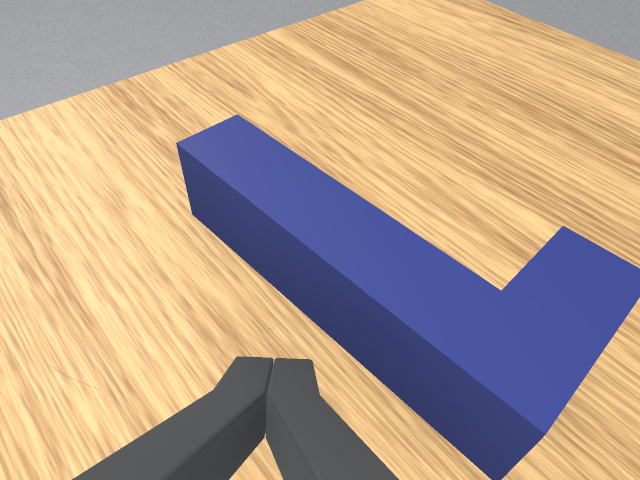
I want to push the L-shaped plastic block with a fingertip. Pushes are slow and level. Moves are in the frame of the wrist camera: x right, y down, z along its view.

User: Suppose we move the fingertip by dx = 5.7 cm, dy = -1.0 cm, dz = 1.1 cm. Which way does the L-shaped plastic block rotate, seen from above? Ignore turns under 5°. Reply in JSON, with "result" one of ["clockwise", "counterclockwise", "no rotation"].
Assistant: {"result": "counterclockwise"}

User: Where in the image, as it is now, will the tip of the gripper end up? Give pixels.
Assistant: (476, 334)

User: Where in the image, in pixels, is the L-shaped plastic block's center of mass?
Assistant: (385, 277)

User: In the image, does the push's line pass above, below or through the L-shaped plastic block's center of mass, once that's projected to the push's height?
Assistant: Below it
